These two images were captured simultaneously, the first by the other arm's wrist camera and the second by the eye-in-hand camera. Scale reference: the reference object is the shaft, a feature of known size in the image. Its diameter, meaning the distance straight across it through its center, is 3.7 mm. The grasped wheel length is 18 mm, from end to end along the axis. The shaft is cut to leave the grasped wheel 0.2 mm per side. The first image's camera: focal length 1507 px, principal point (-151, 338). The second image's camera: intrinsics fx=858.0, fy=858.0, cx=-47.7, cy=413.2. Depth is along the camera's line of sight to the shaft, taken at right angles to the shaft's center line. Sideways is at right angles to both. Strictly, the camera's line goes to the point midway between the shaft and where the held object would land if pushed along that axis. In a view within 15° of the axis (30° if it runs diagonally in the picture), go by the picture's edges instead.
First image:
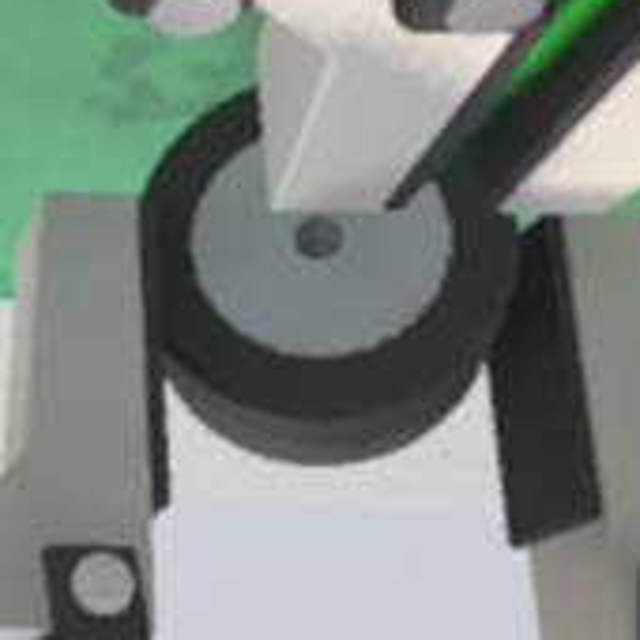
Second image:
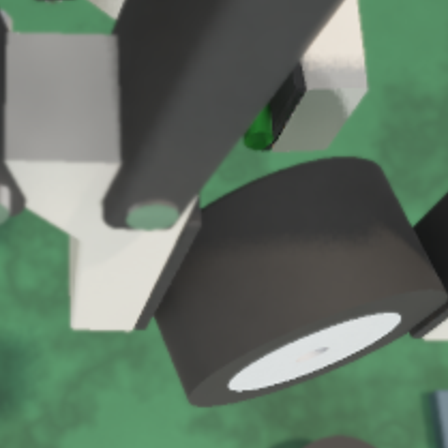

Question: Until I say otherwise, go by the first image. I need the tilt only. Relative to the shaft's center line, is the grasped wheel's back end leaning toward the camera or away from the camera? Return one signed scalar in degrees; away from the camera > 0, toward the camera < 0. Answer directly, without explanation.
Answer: +14
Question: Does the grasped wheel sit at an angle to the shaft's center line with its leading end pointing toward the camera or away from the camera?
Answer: toward
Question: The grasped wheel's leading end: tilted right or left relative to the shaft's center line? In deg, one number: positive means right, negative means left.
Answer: -13
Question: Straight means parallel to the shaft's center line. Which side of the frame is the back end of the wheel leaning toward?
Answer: Right
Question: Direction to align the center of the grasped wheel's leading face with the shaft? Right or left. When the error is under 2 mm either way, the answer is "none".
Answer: none
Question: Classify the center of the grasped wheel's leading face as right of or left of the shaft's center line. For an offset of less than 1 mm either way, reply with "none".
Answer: left
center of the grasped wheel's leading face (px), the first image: (318, 237)
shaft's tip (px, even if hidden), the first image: (390, 184)
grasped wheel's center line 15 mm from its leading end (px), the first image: (316, 295)
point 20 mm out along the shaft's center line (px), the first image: (301, 277)
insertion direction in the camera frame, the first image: [0.06, -0.32, -0.95]
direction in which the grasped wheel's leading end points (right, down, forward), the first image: [-0.28, -0.30, -0.91]
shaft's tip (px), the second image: (258, 146)
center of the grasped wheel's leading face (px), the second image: (254, 229)
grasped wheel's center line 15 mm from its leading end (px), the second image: (302, 333)
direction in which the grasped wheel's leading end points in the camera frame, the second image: [-0.30, -0.91, 0.28]
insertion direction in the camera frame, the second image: [0.03, -0.95, 0.30]
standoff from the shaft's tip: 12 mm
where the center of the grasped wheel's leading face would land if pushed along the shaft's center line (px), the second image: (248, 148)
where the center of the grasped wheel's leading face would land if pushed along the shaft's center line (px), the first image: (373, 177)
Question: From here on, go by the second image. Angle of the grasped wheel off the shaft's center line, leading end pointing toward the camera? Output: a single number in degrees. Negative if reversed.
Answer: +8
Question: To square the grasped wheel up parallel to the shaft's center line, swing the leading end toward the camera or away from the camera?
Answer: away
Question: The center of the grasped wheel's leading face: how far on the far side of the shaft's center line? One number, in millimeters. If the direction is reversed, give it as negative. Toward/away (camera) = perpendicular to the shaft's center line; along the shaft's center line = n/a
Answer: 0
